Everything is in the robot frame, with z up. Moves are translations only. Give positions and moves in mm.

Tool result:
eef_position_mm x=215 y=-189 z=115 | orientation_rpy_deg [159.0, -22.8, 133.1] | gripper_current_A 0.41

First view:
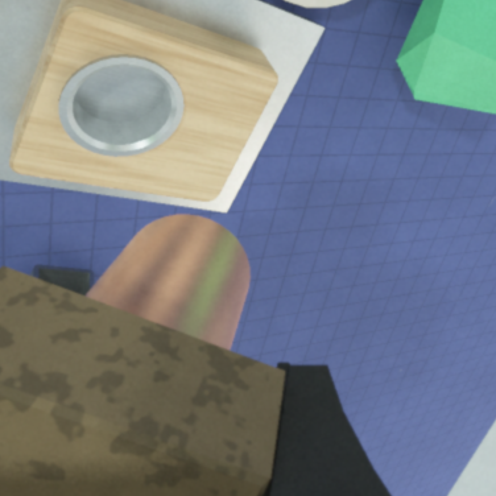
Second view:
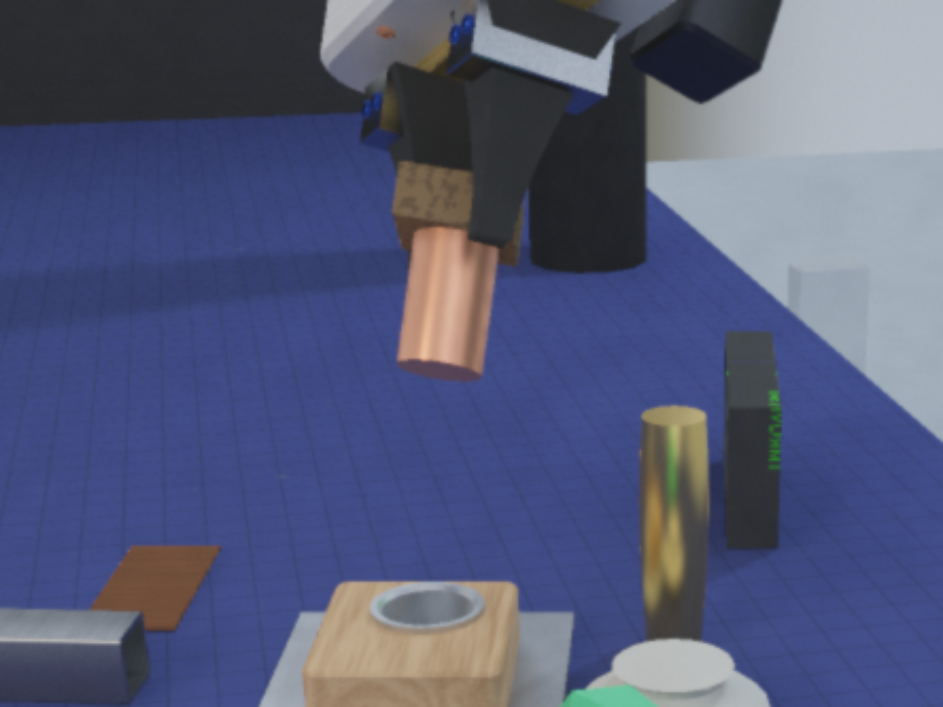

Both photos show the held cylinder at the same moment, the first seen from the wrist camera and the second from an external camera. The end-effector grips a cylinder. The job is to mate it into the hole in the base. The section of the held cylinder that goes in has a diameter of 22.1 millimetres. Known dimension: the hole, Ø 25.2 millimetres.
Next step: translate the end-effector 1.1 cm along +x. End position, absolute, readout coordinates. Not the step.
x=226 y=-189 z=115
